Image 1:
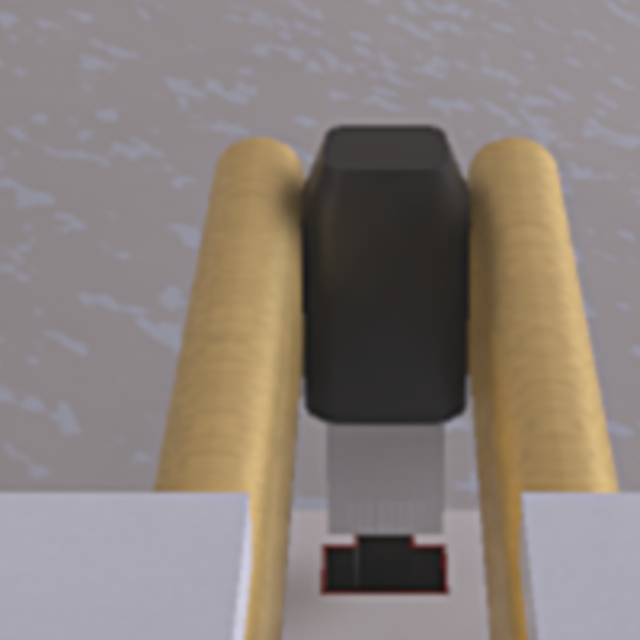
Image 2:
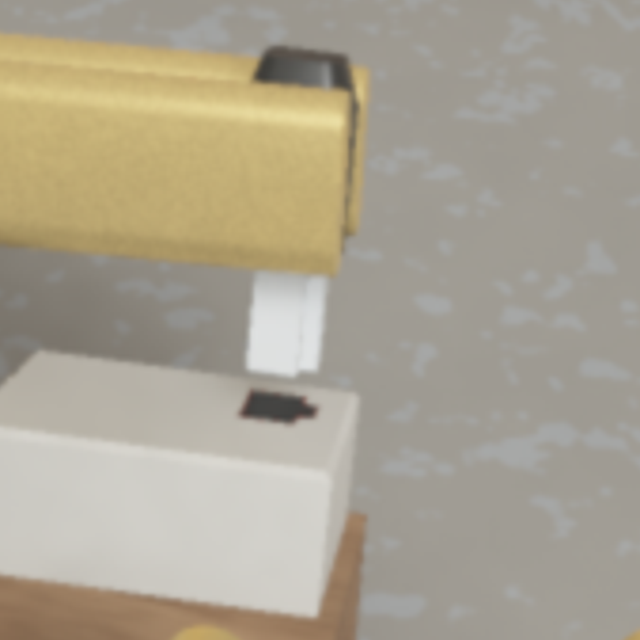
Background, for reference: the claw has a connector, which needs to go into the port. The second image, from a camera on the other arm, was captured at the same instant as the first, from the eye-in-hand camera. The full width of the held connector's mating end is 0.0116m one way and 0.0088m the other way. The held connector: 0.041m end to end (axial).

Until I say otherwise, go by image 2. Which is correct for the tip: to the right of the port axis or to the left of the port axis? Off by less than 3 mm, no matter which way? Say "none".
none

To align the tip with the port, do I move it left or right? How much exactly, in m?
Left, 0.0001 m

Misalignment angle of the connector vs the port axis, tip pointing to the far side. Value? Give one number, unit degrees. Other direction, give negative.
0

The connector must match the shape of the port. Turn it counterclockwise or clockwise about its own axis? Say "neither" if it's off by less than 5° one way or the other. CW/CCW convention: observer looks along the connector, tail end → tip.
neither
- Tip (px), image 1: (385, 515)
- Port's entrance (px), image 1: (384, 569)
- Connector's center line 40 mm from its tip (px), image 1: (385, 157)
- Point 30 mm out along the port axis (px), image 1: (384, 312)
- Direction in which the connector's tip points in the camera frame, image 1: [0.00, 0.94, 0.34]
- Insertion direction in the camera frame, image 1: [0.00, 0.94, 0.34]
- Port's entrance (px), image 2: (272, 407)
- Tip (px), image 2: (277, 362)
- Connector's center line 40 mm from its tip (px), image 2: (305, 64)
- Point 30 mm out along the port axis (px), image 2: (293, 190)
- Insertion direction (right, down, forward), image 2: [-0.12, 0.93, 0.34]
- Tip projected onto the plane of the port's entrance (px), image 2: (273, 407)
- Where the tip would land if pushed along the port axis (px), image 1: (385, 568)
